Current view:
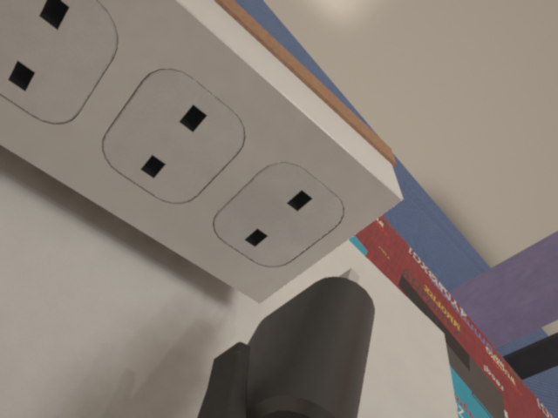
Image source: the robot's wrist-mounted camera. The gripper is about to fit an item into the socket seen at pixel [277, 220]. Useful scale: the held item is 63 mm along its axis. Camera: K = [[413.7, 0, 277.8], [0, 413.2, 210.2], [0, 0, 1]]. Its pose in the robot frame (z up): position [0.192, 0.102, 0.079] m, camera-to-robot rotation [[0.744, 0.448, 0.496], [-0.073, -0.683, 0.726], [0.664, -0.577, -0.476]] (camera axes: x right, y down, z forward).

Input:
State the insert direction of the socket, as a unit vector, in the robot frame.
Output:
[0.16, 0.99, 0.00]
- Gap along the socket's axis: 14 mm
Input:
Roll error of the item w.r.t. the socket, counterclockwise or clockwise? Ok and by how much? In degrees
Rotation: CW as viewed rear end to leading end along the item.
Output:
0 degrees
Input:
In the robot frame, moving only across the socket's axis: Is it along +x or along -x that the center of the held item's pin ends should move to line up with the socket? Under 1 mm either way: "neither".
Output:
-x
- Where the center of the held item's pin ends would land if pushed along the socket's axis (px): (322, 263)
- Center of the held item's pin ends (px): (324, 292)
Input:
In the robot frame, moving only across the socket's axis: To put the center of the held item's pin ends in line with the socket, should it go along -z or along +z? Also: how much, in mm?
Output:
+z, 4 mm
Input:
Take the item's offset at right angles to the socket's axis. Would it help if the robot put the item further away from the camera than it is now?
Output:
No
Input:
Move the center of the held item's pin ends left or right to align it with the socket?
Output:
Left
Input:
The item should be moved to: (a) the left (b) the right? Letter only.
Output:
a
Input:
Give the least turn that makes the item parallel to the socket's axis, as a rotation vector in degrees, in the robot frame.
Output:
[0, 0, 21]
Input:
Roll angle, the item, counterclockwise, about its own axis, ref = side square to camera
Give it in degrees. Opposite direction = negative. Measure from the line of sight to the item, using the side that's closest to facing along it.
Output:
-29
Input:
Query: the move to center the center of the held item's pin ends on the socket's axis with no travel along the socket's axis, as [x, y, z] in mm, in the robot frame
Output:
[-25.0, 4.1, 3.6]
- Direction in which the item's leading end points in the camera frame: [0.31, -0.37, 0.88]
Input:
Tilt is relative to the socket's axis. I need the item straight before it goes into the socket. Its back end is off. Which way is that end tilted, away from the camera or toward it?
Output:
Toward the camera.
